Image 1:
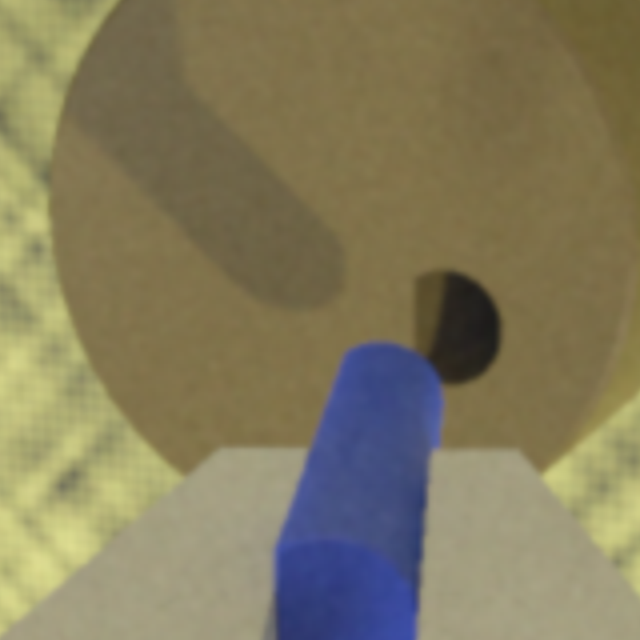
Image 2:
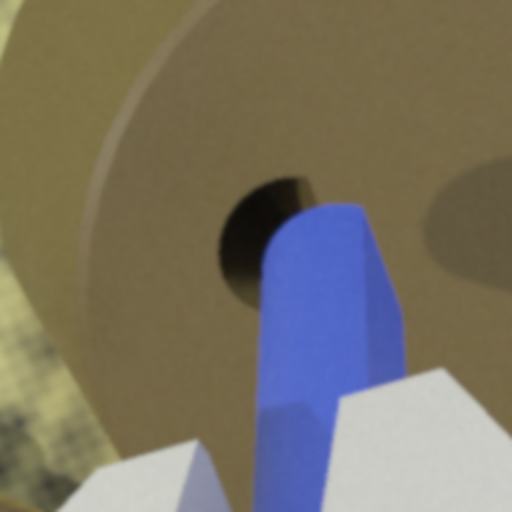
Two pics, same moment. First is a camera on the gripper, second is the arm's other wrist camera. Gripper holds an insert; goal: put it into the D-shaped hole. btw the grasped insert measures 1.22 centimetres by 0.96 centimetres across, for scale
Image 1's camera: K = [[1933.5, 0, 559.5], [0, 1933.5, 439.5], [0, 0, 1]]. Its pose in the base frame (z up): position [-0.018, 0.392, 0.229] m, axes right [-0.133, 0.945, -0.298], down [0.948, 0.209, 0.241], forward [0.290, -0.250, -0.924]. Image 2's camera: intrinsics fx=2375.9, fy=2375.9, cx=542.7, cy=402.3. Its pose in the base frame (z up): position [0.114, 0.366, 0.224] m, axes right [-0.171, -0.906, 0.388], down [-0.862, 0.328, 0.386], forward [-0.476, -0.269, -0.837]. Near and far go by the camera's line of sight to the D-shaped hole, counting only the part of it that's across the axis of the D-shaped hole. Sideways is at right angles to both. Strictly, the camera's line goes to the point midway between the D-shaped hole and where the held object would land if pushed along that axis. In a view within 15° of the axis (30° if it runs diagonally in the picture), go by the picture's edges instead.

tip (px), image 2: (340, 271)
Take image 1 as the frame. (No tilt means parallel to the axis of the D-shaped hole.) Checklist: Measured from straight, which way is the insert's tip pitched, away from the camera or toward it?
The tip is pitched 17° away from the camera.
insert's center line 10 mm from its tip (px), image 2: (341, 334)
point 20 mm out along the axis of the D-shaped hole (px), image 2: (363, 329)
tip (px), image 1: (381, 401)
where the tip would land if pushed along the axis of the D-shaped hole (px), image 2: (276, 202)
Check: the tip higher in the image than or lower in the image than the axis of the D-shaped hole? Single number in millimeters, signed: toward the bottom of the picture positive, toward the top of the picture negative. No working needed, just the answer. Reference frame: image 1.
3
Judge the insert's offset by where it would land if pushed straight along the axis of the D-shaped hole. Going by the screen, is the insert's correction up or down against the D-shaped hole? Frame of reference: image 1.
The correction is up on the screen.
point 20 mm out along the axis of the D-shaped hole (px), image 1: (374, 366)
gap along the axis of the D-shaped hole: 17 mm
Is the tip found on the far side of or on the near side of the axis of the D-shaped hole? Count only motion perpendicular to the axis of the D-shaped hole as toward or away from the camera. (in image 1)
far side
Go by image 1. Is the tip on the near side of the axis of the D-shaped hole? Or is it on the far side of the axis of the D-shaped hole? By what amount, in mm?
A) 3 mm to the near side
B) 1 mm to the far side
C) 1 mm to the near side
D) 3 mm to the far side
D
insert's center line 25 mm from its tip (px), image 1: (366, 465)
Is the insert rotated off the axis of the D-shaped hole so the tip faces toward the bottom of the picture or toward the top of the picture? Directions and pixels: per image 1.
up
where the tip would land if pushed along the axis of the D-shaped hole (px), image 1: (442, 365)
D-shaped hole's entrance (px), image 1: (446, 328)
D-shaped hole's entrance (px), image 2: (288, 246)
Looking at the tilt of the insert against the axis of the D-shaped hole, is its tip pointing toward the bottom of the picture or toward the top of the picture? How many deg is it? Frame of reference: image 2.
7° up
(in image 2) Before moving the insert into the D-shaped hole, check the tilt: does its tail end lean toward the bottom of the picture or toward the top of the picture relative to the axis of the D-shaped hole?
down
